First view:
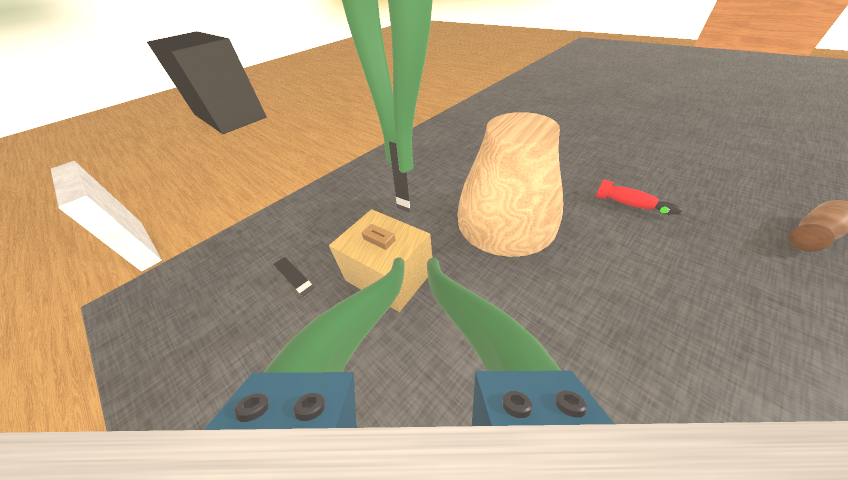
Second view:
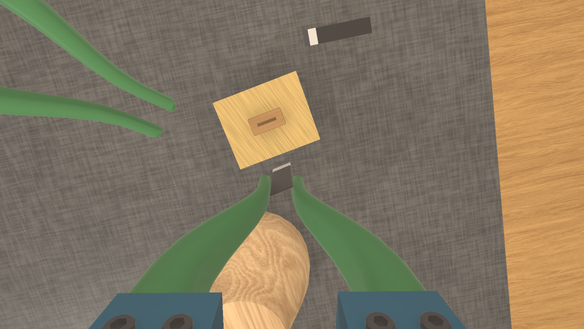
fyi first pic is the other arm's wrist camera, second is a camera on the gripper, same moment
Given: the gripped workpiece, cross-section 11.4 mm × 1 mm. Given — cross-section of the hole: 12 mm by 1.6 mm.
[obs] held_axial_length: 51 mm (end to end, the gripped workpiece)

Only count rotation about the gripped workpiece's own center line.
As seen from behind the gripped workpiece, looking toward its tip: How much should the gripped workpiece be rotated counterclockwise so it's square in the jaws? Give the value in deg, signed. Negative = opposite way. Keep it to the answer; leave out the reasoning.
-23.4
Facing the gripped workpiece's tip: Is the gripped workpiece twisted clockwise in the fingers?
yes
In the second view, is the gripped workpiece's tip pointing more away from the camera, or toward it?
away
